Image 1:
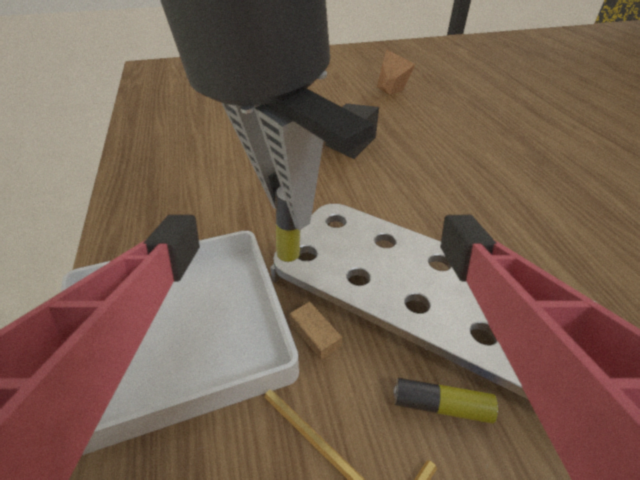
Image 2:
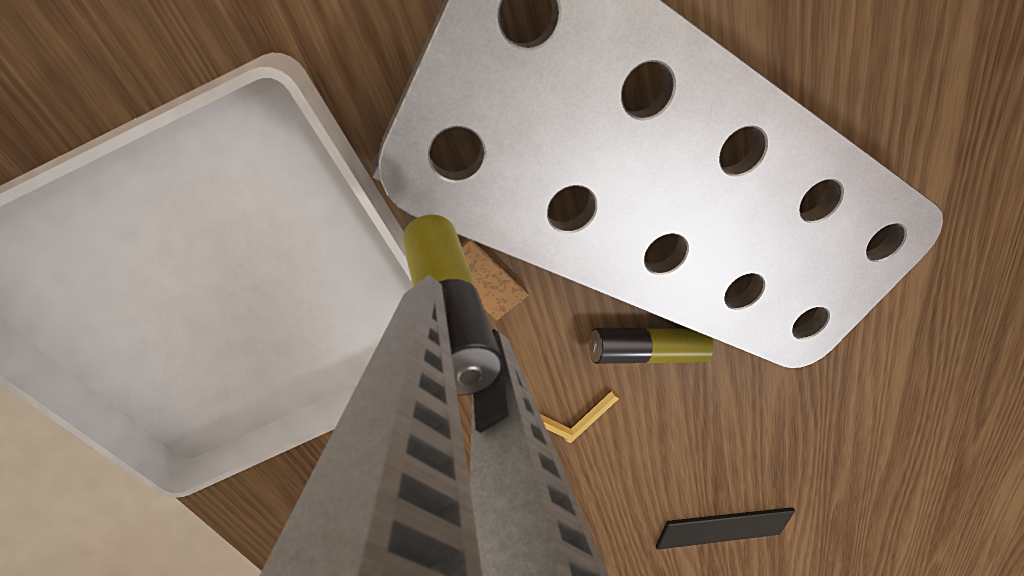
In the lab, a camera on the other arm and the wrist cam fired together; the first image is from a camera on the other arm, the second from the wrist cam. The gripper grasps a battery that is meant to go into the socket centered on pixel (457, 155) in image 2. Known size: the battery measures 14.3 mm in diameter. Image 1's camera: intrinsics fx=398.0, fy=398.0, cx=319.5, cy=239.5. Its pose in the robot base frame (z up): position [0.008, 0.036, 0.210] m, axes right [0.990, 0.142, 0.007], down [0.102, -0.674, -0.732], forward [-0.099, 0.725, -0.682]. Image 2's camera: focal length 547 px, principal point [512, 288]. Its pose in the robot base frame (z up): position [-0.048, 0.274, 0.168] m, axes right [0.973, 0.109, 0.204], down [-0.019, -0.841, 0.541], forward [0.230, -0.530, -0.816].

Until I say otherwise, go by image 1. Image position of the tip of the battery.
[288, 253]
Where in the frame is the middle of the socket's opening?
[306, 253]
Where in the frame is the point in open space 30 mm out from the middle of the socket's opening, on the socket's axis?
[305, 218]
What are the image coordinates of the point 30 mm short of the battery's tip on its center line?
[288, 219]
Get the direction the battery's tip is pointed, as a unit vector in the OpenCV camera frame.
[-0.07, 0.66, 0.74]
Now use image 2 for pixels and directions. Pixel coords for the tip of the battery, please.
[429, 237]
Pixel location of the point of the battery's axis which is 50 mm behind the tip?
[468, 372]
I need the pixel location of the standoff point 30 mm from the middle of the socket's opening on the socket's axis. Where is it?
[473, 199]
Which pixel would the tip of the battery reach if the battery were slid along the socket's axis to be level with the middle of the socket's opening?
[425, 212]
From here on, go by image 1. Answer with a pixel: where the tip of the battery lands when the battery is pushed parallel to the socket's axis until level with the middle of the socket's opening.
[289, 270]
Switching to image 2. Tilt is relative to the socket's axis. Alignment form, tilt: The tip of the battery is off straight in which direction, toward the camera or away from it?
The tip is off straight by 6° toward the camera.
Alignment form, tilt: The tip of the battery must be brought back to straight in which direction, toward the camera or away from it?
The tip must be brought back 6° away from the camera.
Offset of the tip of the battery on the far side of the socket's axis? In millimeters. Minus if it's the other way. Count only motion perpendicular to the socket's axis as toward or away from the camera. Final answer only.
14.5
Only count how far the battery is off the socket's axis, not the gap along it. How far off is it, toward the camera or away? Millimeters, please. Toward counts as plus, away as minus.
-14.5 mm
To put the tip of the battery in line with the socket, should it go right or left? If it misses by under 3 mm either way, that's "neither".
right
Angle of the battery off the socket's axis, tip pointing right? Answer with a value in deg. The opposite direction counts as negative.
-3
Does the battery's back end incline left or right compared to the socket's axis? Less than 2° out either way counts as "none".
right
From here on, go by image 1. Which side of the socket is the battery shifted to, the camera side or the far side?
The camera side, 15.2 mm.
